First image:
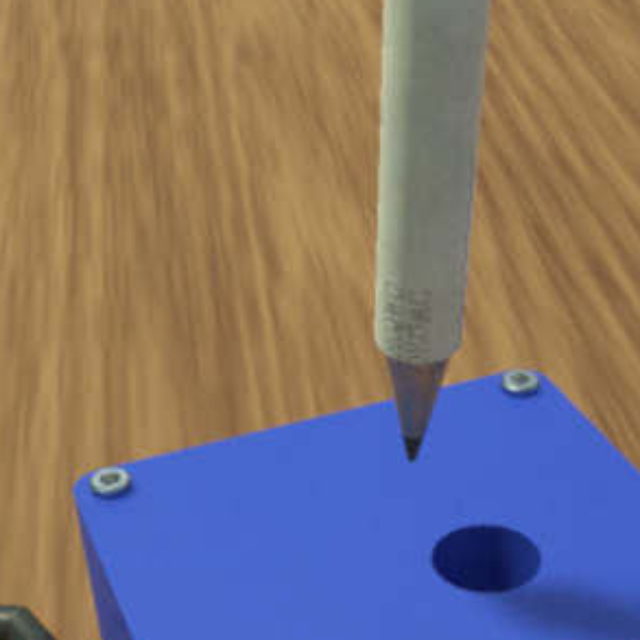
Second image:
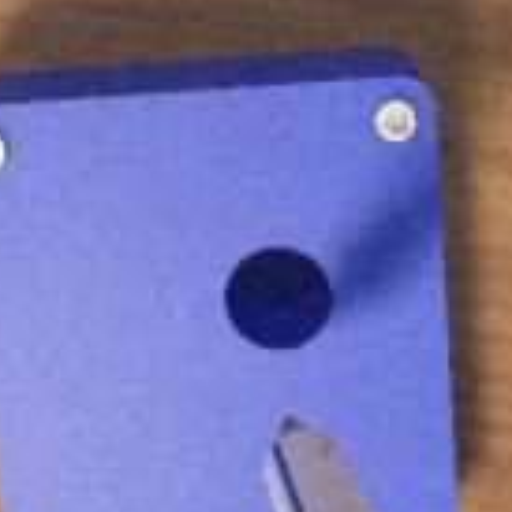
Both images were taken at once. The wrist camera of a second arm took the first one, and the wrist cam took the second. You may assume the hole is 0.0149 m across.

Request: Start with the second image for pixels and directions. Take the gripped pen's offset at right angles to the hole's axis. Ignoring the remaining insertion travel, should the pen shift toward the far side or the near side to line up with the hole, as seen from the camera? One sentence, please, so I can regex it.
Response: It should shift toward the near side.
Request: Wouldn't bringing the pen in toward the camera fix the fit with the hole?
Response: Yes
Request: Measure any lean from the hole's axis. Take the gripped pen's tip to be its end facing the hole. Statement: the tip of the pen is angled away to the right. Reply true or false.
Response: false
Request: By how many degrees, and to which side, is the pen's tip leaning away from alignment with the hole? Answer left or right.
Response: 6 degrees, left
